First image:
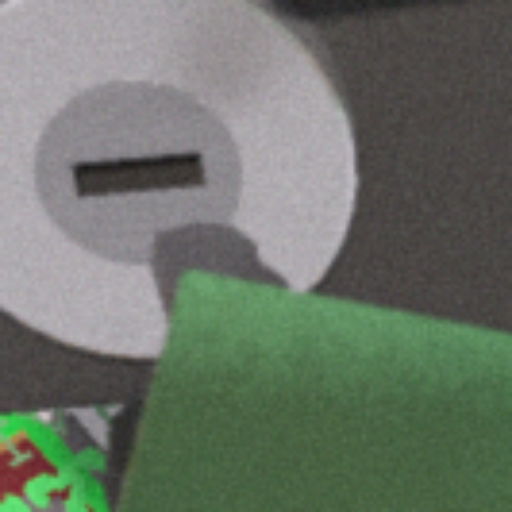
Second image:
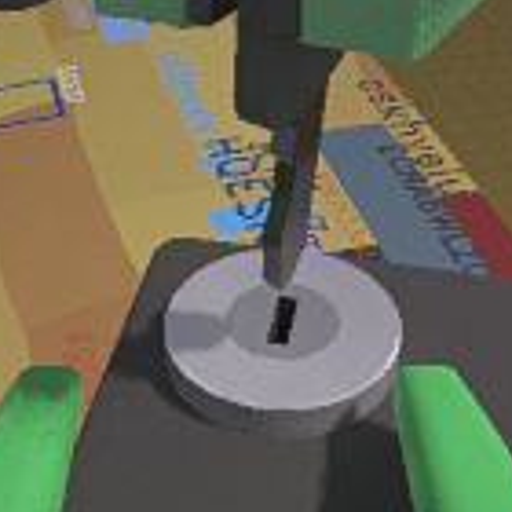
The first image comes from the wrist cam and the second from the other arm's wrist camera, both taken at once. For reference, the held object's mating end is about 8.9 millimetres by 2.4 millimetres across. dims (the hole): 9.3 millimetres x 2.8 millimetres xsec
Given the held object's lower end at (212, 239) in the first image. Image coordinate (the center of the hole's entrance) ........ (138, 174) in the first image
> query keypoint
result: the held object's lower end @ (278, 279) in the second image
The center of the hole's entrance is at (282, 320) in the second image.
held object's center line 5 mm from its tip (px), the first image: (222, 267)
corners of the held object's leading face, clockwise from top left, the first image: (195, 221), (233, 225), (229, 257), (190, 254)
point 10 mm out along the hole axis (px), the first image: (130, 239)
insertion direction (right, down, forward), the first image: [-0.10, -0.56, 0.82]
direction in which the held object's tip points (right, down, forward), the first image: [-0.27, -0.46, 0.84]
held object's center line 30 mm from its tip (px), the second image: (300, 86)
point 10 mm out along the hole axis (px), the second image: (284, 260)
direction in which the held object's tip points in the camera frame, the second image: [-0.04, 0.50, 0.87]
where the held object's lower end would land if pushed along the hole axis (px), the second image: (277, 350)
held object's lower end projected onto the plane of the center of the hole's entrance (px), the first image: (217, 164)

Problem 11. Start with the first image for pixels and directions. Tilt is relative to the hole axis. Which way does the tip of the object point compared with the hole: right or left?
Left

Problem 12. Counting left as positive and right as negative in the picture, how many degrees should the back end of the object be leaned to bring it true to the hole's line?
9°

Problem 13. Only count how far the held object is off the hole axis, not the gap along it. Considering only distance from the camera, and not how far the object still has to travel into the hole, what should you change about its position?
Move it farther from the camera

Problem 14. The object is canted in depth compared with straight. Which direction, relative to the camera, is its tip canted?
Away from the camera

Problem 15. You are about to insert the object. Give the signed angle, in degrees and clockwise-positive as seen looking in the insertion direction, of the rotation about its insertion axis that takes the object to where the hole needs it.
-16°

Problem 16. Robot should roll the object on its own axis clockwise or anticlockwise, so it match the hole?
anticlockwise

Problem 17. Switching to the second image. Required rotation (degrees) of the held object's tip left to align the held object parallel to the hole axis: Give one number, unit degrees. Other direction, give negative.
-3

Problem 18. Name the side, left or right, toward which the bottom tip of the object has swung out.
left
